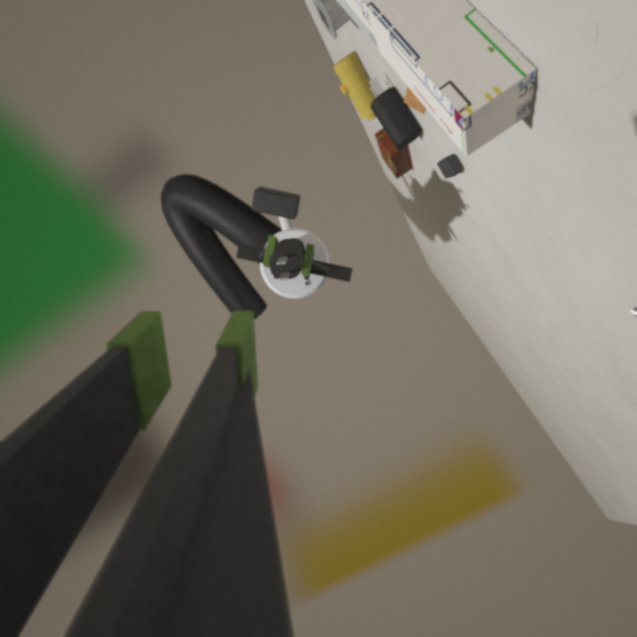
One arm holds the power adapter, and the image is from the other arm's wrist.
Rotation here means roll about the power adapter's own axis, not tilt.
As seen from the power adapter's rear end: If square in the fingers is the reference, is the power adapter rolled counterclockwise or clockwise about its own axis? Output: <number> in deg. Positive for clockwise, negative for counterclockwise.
17.3
